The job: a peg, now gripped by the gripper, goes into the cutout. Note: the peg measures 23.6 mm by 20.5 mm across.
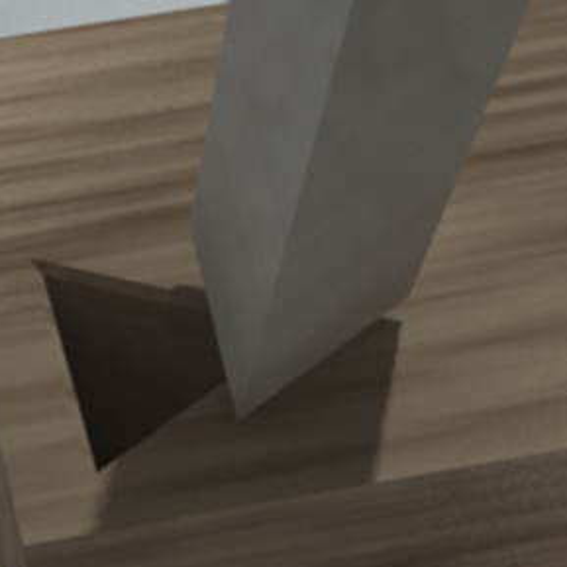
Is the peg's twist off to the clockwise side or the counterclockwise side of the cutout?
clockwise
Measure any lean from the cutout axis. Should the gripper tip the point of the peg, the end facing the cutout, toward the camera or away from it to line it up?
Toward the camera
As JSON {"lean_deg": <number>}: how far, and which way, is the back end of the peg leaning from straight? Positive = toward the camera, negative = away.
{"lean_deg": 8}
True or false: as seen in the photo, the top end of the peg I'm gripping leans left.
False
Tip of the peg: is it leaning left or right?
Left.
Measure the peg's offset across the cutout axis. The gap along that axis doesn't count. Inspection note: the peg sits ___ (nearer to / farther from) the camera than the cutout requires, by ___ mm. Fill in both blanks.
Farther from, 4.2 mm
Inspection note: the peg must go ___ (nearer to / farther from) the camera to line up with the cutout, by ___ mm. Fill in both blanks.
Nearer to, 4.2 mm
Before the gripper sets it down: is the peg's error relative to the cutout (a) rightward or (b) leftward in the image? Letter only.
a
